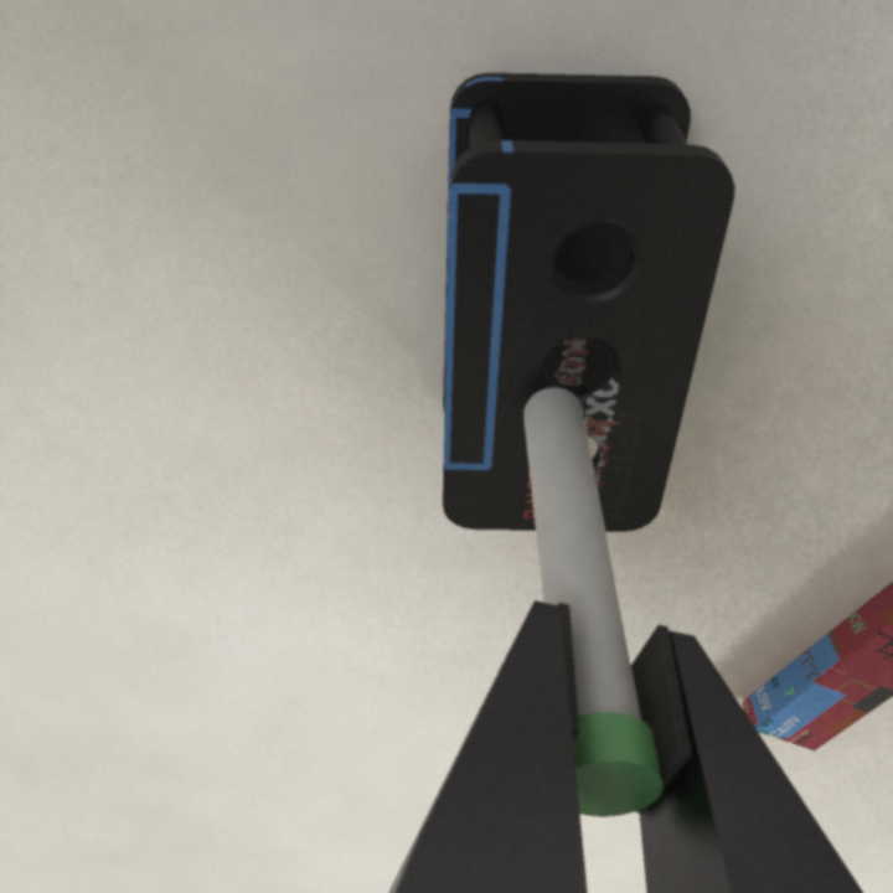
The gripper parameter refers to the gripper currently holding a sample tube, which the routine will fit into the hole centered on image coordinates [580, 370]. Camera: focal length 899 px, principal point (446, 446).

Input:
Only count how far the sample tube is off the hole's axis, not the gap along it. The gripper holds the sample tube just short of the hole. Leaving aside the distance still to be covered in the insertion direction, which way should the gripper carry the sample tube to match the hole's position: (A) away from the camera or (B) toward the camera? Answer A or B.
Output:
B
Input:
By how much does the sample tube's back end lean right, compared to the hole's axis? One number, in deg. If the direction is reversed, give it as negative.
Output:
0.0
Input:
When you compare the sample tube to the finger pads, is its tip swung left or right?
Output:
left
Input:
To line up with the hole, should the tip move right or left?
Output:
right
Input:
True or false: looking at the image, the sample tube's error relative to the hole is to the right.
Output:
False
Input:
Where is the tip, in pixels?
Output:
(552, 408)
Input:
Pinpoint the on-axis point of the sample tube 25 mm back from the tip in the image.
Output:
(569, 525)
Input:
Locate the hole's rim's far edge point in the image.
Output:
(584, 398)
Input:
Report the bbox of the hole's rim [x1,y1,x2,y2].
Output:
[544, 340, 616, 399]
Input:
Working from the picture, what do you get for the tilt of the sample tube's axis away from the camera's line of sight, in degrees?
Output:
37.9
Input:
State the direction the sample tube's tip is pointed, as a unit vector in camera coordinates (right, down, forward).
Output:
[0.00, -0.64, 0.77]
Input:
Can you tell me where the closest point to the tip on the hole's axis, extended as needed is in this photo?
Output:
(582, 379)
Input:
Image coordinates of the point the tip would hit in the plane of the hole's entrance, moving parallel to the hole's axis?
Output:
(551, 399)
